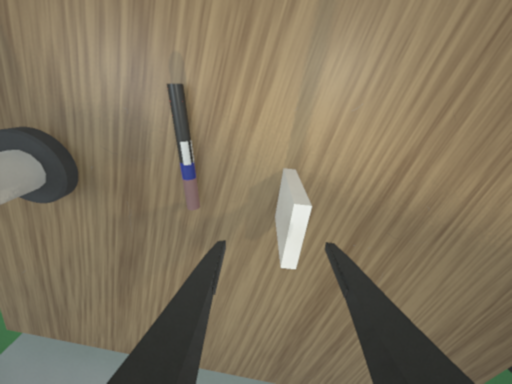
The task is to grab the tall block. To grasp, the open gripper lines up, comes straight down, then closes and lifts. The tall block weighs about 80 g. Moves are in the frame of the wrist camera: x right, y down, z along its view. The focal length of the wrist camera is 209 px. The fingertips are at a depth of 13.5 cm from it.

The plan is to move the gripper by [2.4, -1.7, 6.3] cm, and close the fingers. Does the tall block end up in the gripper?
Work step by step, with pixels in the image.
Open fingertips: [260, 209] and [328, 210]
Their height above the table: 6.6 cm
Way in: clear.
The fingers overlap it by 2.4 cm from their tips.
Width at the pads: 1.4 cm
Once gripped, the pads press on it about 5° from head-on.
Weight: about 80 g
Center of mass: [288, 212], 1.6 cm horizontally from the middle of where it's gripped
The pads can hold that.
Answer: Yes
